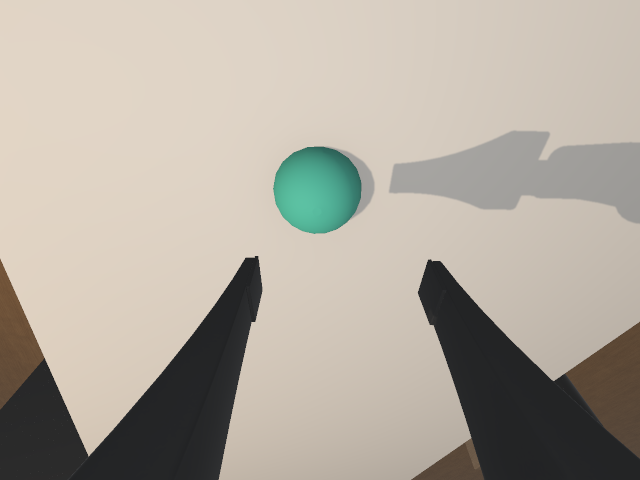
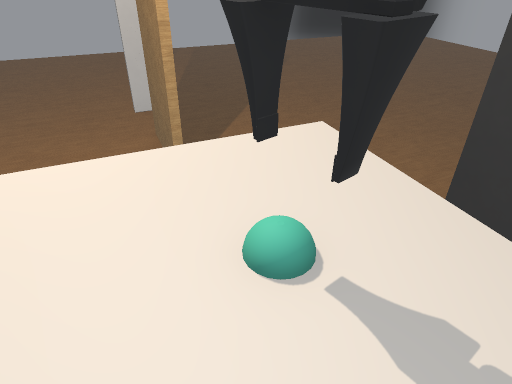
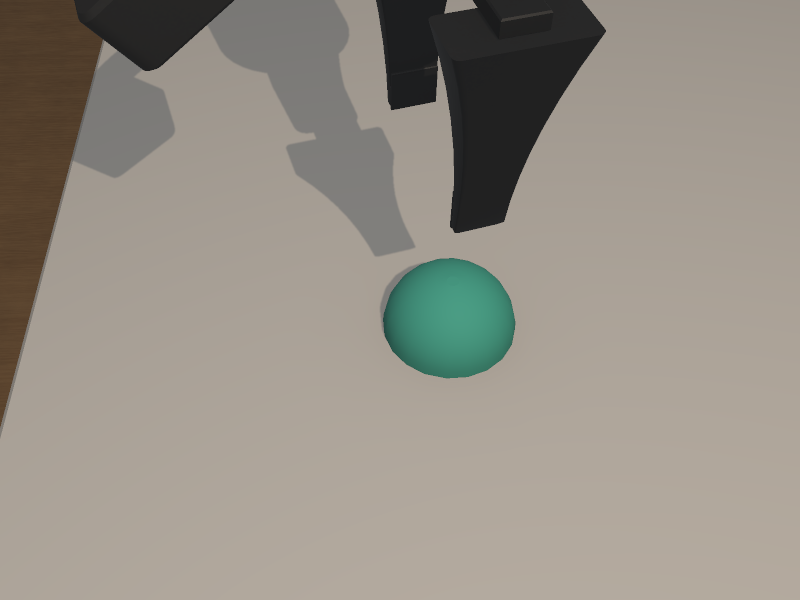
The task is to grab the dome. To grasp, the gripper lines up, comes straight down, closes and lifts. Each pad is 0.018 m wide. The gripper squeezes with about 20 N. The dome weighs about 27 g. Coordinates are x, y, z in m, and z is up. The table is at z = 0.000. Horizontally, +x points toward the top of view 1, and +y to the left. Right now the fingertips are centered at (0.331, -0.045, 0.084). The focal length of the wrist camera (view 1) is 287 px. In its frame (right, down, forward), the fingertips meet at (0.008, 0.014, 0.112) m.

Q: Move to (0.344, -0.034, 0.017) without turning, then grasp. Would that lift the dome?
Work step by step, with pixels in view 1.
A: Open fingertips: (258, 174) and (372, 177)
Their height above the table: 0.017 m
Way in: clear.
The fingers overlap it by 0.009 m from their tips.
They meet a corner or a slope.
That's too steep for friction to hold.
Answer: No

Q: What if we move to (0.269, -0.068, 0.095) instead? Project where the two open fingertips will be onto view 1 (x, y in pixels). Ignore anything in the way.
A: (320, 384) and (450, 386)

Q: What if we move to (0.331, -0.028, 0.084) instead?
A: (217, 273) and (379, 276)

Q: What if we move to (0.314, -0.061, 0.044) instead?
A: (306, 247) and (424, 249)

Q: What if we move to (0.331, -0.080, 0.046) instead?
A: (344, 222) and (470, 225)
